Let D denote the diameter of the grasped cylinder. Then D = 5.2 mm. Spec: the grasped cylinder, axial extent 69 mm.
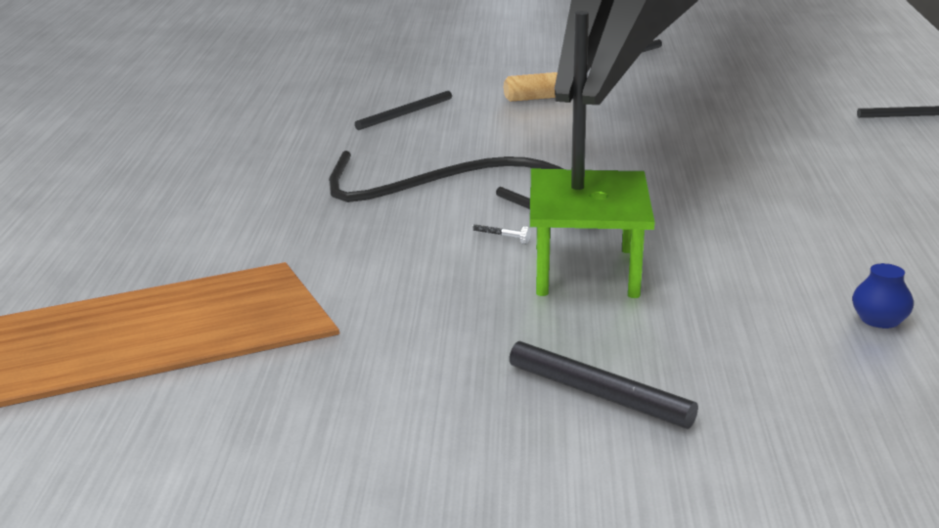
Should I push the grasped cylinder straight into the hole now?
Not yet. Move the grasped cylinder 8.4 mm right and 4.4 mm towards the camera. Then guide it straight in.
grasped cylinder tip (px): (577, 187)
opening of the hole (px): (598, 195)
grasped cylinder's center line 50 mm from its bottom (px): (580, 63)
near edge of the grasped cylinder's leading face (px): (577, 189)
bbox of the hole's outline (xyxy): [589, 192, 608, 199]
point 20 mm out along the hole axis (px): (601, 147)
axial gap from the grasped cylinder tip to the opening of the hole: 1.4 mm
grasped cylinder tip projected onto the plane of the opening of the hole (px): (577, 190)
